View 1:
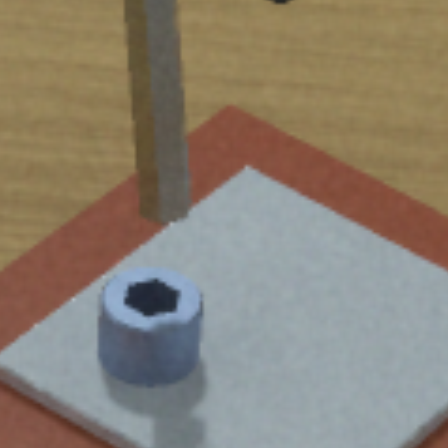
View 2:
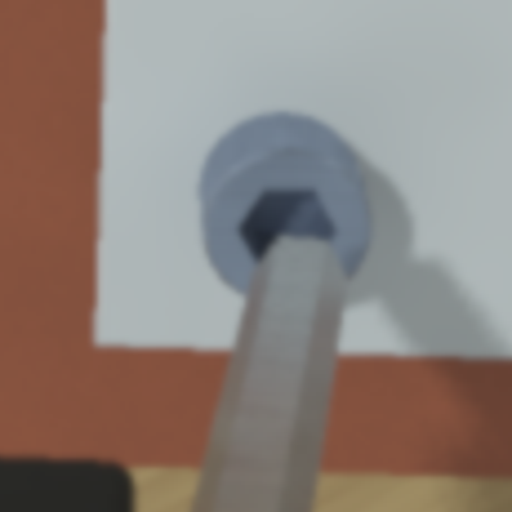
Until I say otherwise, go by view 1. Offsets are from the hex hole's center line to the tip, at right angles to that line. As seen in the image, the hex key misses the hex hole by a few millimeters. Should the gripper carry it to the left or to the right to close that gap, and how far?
To the left, 1.0 mm
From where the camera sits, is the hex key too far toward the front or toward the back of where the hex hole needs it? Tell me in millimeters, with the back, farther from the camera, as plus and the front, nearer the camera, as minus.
+1.2 mm
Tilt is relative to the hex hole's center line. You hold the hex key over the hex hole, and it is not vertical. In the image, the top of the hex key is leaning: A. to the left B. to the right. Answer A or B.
A
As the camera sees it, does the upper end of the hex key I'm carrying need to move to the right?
Yes
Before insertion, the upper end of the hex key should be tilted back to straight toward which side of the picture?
Right
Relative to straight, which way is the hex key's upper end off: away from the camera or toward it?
Its upper end is off away from the camera.
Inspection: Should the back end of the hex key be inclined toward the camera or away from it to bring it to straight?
The back end should be inclined 5° toward the camera.
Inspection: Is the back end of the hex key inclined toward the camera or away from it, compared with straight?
The back end is inclined 5° away from the camera.
